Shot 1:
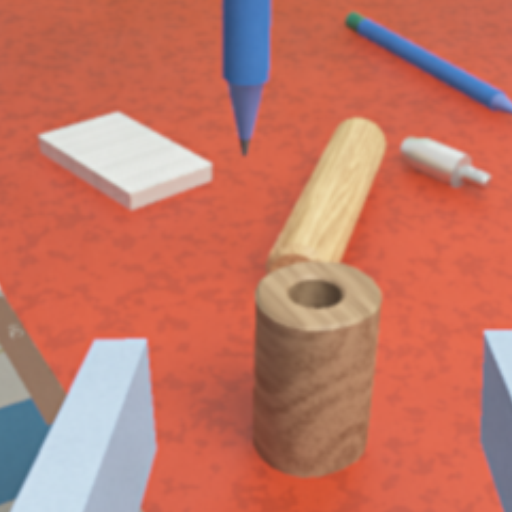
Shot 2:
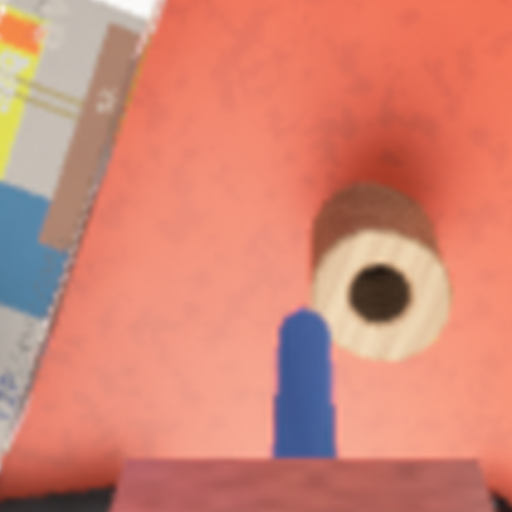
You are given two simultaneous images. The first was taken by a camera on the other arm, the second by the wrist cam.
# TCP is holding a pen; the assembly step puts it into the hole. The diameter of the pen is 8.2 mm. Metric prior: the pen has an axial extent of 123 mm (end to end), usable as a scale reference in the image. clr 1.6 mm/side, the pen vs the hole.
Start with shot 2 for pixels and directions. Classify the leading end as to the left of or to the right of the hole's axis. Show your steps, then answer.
Leading end at x=304, y=306, hole at x=379, y=294
Gap along the axis ≈ 33.4 mm
Pushed straight in, it lands at x=303, y=253
Its miss has a component of 71.8 px to the left
Scale that way ≈ 5.46 px/mm
Offset = 71.8 / 5.46 = 13.2 mm
Answer: left
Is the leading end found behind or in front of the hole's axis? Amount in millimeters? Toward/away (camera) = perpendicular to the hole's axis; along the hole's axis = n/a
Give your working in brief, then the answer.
Shot 2: leading end at x=304, y=306, hole at x=379, y=294
Shot 1: leading end at x=244, y=155, hole at x=315, y=291
Let g be the gap along the axis, d the offset away from shot 2's camera, and s the offset to the right in shot 2
s ≈ -13.2 mm
In shot 2 it looks -0.3 mm out along the axis: 0.29 g + 0.96 d + 0.08 s = -0.3
In shot 1 it looks 24.0 mm out along the axis: 0.83 g - 0.27 d + 0.48 s = 24.0
Solving: g = 33.5 mm, d = -9.3 mm
Answer: in front, 9.3 mm
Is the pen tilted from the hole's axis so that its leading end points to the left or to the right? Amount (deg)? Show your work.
Leading end at x=304, y=306
50 mm back along its center line: x=304, y=416
If it were straight, that would be at x=304, y=416
The difference has a component of 0.0 px to the right
At about 7.6 px/mm, that's 0.0 / 7.6 = 0.0 mm
Its rear end leans asin(0.0 / 50) = 0° that way
Answer: 0 degrees
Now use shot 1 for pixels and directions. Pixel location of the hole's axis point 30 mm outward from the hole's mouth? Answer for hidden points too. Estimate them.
x=323, y=160
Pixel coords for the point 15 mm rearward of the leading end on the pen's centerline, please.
x=245, y=78
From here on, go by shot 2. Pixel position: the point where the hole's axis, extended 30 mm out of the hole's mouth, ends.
x=388, y=345
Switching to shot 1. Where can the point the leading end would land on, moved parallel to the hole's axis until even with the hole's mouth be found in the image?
x=243, y=306
